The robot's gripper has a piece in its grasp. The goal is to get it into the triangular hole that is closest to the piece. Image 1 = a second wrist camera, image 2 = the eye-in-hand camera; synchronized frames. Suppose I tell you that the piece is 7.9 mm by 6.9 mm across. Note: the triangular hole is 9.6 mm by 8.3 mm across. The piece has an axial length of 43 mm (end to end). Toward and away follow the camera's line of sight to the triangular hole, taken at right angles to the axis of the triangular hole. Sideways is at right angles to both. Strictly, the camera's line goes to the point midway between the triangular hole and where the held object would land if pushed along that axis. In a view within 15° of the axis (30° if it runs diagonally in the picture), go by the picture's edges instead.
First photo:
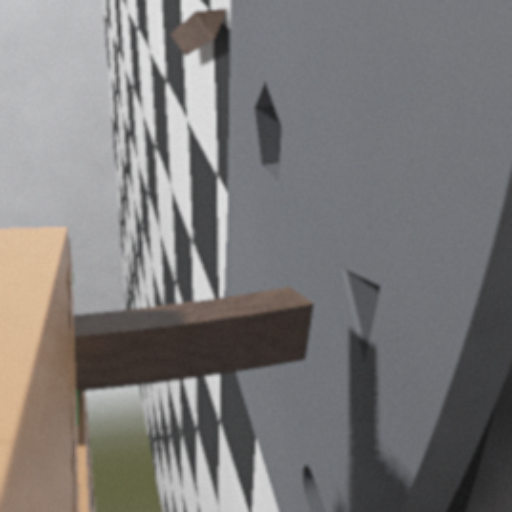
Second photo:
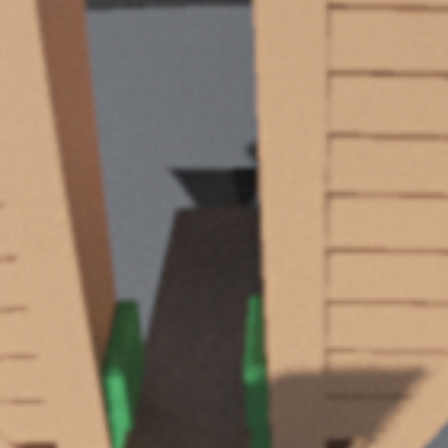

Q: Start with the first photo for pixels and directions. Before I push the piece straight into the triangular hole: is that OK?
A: Yes. It's lined up and straight, so guide it straight in.
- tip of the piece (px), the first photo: [302, 316]
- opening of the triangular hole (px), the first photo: [361, 305]
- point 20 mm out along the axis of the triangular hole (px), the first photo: [162, 338]
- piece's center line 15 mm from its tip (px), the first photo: [150, 339]
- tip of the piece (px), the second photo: [225, 231]
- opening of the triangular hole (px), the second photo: [231, 197]
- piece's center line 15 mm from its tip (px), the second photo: [210, 328]
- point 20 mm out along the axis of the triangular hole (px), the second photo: [211, 320]
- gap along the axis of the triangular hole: 6.2 mm
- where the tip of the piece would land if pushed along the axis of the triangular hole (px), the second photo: [231, 197]
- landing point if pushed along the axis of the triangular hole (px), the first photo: [361, 305]
